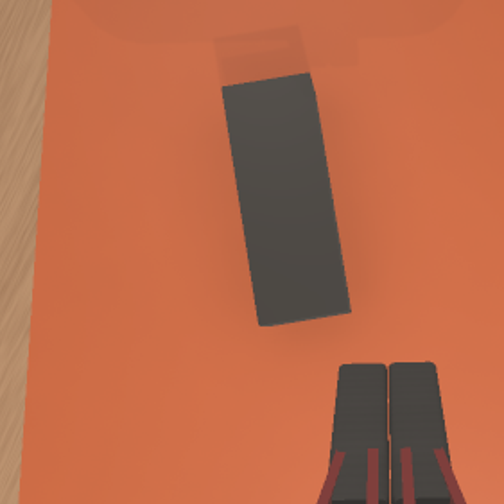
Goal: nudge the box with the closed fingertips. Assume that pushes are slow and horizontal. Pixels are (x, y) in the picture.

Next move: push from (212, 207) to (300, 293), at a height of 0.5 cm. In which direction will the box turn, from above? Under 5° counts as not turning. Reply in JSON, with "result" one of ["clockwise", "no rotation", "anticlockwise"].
{"result": "anticlockwise"}
